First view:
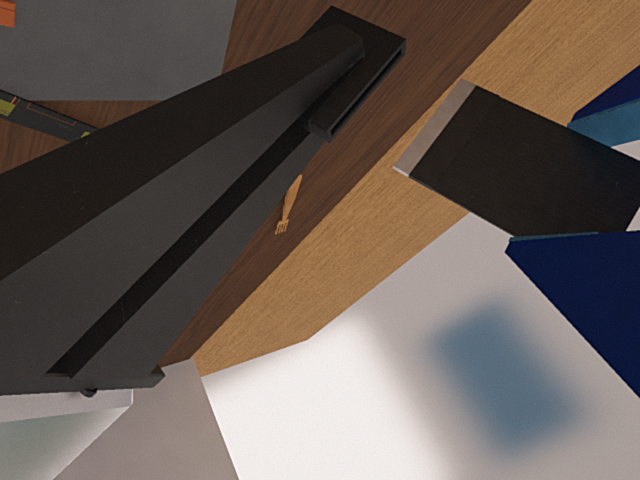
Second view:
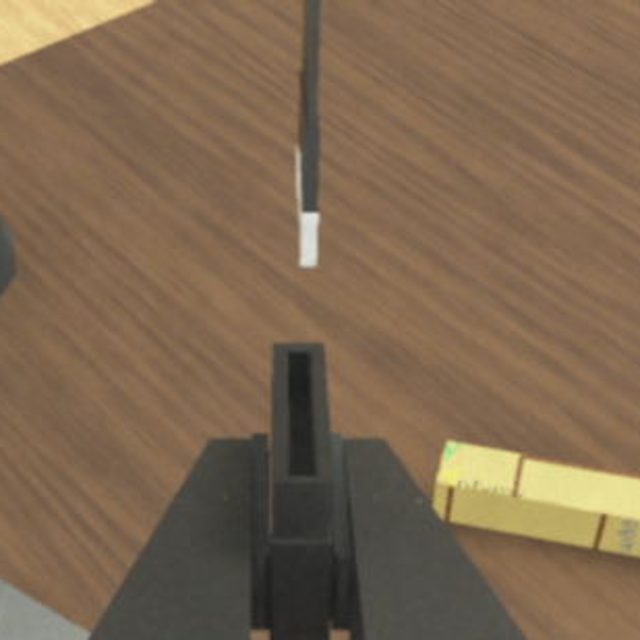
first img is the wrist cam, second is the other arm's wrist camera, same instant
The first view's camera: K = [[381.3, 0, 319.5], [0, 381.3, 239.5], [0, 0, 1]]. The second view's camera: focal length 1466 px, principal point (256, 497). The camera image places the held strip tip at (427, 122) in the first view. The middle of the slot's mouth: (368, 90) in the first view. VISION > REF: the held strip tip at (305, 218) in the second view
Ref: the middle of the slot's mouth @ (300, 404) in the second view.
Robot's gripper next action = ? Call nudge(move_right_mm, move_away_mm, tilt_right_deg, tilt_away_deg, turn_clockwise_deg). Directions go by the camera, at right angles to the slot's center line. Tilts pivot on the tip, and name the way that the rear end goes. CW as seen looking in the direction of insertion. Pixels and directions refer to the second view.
nudge(-0.2, 0.0, -1, -1, 0)
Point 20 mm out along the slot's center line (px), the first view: (439, 127)
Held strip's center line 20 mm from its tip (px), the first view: (508, 163)
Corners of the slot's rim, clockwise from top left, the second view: (287, 347), (308, 347), (315, 474), (289, 474)
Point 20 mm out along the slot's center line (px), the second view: (303, 182)
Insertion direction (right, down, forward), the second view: [0.00, 0.90, 0.44]
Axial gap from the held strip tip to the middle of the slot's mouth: 17.0 mm
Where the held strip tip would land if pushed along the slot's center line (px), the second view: (302, 404)
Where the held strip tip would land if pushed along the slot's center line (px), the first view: (368, 91)
